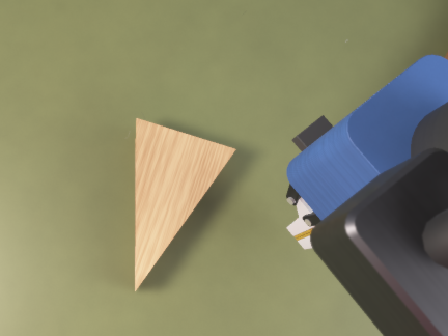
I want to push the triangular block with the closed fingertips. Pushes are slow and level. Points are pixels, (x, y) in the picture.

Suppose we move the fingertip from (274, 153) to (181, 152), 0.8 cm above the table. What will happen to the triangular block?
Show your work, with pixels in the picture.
In the picture, it goes mostly left.
The center of mass is at (168, 188).
The push's line passes above the center of mass.
Pushing left, above the center of mass, turns it counterclockwise.
Answer: It slides, and turns counterclockwise by about 25° (seen from above).
